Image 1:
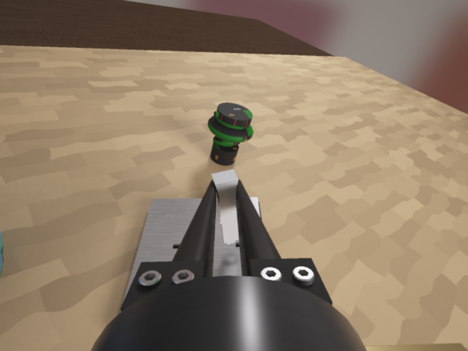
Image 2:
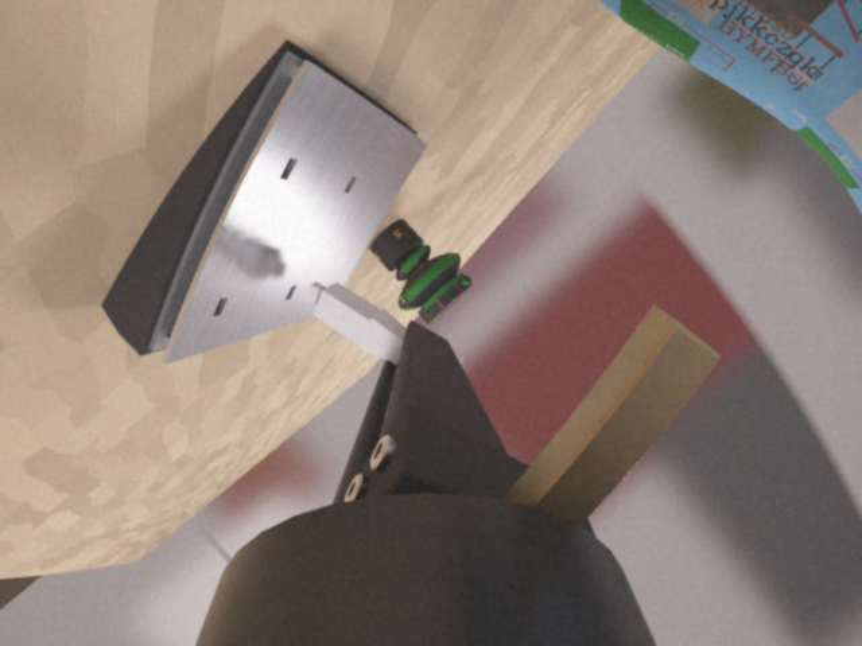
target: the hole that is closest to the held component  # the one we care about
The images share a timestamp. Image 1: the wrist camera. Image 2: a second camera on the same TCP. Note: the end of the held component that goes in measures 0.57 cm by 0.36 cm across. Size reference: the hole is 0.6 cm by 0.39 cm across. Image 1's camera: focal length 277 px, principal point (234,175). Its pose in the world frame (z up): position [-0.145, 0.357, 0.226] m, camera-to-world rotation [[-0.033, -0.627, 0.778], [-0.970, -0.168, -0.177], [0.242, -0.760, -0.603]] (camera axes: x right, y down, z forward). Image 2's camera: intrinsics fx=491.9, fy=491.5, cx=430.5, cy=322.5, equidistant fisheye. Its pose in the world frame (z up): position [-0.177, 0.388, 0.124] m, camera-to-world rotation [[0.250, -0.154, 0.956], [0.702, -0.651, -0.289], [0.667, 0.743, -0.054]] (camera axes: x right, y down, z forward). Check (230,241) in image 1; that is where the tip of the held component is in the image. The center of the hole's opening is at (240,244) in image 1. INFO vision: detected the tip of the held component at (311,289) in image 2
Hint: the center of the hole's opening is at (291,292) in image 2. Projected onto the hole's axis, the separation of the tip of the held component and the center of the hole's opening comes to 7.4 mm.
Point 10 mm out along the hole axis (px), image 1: (240,235)
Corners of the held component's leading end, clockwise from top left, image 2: (310,284), (316,280), (311,294), (306,297)
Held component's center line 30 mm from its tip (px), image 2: (382,335)
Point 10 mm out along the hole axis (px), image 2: (312,308)
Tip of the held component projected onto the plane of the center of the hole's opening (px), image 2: (295,277)
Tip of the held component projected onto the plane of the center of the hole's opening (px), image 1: (230,248)
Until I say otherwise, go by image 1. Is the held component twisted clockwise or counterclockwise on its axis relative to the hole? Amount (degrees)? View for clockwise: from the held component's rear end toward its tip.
Hard to tell from this view: probably between 3° counterclockwise and 39° counterclockwise. I'd look again from closer, or from another side.
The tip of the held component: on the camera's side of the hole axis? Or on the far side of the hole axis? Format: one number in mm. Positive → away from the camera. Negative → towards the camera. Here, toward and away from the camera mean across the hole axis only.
-3.4
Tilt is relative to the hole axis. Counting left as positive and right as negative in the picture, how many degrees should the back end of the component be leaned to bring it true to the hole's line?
-3°
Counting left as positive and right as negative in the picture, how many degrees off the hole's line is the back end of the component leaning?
3°
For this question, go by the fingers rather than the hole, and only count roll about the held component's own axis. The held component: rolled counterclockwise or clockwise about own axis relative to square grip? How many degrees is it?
Can't tell exactly from this view: somewhere between 10° clockwise and 25° counterclockwise. I'd look again from closer, or from another side.
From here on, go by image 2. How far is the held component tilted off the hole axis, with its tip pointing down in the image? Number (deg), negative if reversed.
3
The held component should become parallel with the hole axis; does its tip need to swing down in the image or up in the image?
Up
